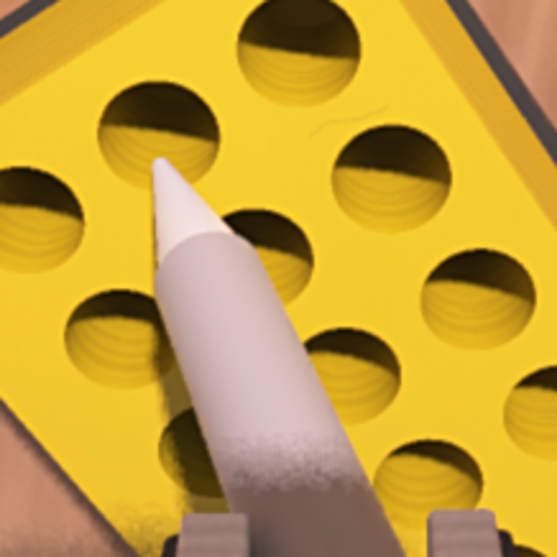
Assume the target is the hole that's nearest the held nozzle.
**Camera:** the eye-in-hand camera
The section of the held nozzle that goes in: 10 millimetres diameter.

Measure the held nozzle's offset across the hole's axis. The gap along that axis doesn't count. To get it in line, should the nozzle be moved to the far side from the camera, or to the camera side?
To the camera side, 3 mm.
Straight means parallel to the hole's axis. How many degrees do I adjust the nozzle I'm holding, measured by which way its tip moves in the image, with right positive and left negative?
15°
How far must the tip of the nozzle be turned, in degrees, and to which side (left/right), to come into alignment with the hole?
15 degrees, right
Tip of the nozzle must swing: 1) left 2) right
2
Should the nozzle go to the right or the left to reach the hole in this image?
The left
